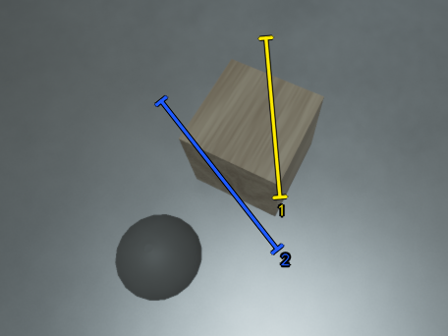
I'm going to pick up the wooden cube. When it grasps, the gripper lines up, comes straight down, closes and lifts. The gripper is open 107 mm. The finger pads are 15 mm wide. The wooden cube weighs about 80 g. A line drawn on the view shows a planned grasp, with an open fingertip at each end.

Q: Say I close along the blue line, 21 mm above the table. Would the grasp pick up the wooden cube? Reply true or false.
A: true
